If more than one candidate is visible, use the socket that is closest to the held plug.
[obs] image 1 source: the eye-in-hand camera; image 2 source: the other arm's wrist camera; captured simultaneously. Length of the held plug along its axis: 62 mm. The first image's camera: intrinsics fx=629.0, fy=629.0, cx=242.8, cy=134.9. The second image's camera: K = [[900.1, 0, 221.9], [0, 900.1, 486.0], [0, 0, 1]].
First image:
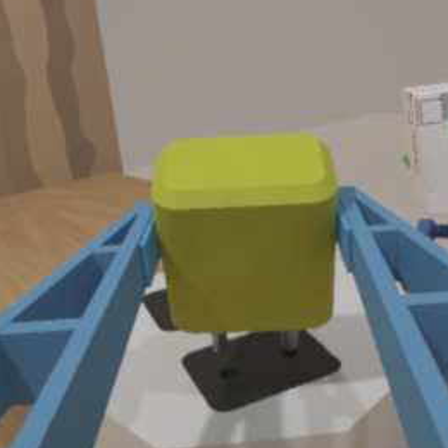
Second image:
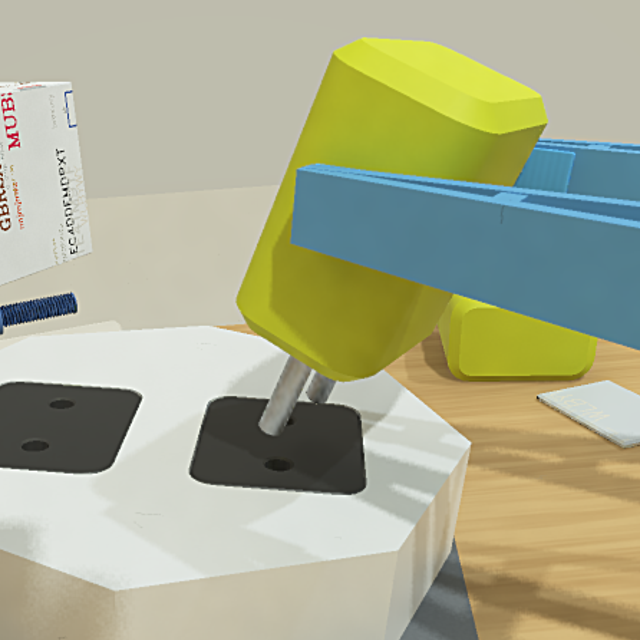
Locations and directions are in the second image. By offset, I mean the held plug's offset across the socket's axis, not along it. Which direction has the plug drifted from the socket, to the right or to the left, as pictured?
It has drifted to the right.
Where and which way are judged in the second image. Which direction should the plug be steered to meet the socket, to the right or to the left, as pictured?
It should be steered to the left.
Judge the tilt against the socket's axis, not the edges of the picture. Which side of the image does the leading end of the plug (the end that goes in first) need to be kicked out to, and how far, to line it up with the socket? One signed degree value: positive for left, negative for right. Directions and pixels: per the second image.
-18°
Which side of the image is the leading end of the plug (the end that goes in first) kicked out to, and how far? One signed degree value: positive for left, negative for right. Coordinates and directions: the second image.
18°
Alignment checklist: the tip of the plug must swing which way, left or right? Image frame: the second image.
right
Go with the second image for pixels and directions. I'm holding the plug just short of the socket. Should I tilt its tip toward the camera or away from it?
Toward the camera.
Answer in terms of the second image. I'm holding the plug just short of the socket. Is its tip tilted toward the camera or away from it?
Away from the camera.
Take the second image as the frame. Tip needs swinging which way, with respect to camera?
Toward the camera.
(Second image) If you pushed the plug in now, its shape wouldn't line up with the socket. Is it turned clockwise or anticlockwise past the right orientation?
It's turned clockwise past it.
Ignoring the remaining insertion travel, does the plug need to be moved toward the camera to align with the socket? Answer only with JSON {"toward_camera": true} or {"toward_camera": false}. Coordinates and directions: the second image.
{"toward_camera": false}
